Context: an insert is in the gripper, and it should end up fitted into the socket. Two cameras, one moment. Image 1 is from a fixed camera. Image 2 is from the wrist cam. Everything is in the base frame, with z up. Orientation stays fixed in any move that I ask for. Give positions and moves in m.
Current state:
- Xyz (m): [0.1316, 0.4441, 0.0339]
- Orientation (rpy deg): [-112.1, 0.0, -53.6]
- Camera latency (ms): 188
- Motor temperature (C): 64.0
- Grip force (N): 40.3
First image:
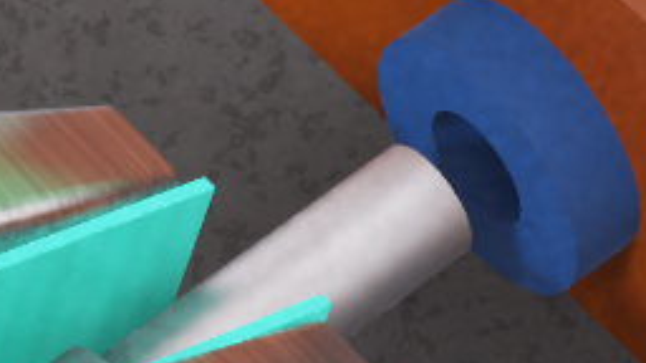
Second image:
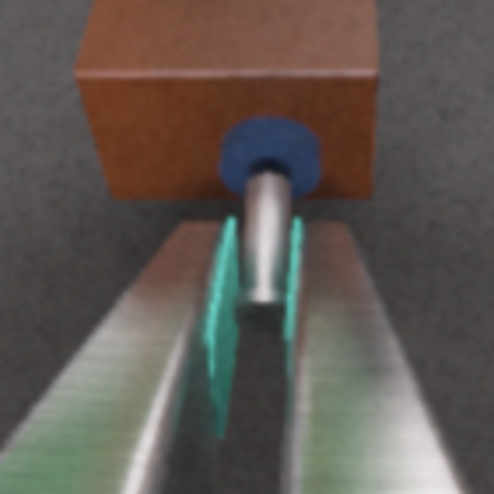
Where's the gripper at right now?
[0.1316, 0.4441, 0.0339]
